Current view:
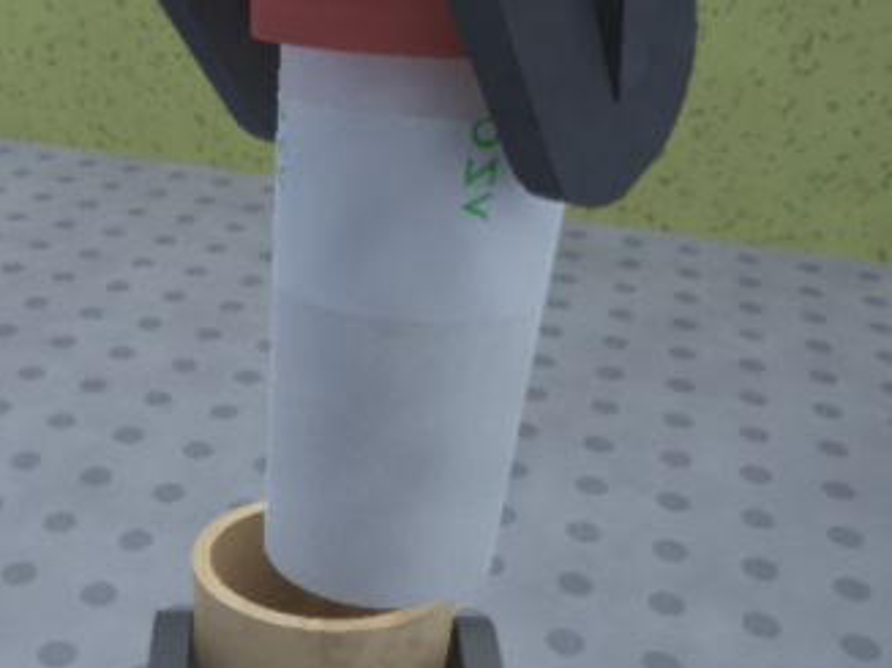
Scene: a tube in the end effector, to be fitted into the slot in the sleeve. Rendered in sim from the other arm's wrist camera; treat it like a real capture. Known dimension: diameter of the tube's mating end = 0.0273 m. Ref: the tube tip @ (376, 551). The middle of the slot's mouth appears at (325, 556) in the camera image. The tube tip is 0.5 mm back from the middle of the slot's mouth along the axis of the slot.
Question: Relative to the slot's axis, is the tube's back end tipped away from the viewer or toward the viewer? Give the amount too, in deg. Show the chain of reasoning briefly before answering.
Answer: If it were straight, the tube would be seen about 61° from end-on
It's seen about 59° from end-on
Its back end leans 61 - 59 = 2° toward the viewer, so its tip points away from the viewer
So: toward, 2°

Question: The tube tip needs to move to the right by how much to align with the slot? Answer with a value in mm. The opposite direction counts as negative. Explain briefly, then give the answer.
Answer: Tip at (376, 551), slot at (325, 556)
Gap along the axis ≈ 0.5 mm
Pushed straight in, it lands at (375, 555)
Its miss has a component of 50.4 px to the right
Scale that way ≈ 8.27 px/mm
Offset = 50.4 / 8.27 = 6.1 mm
So: -6.1

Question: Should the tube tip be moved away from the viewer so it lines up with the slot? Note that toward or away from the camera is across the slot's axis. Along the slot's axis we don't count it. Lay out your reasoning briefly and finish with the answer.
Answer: Tip at (376, 551), slot at (325, 556)
Gap along the axis ≈ 0.5 mm
Pushed straight in, it lands at (375, 555)
Its miss has a component of 4.5 px away from the viewer
Scale that way ≈ 4.07 px/mm
Offset = 4.5 / 4.07 = 1.1 mm
So: no

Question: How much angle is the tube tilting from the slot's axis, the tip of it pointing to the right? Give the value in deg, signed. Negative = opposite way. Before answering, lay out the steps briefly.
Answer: Tip at (376, 551)
50 mm back along its center line: (432, 72)
If it were straight, that would be at (425, 70)
The difference has a component of 5.9 px to the right
At about 11.16 px/mm, that's 5.9 / 11.16 = 0.5 mm
Its back end leans asin(0.5 / 50) = 1° that way, so its tip points to the left
So: -1
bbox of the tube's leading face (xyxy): [276, 503, 478, 608]
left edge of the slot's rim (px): (210, 547)
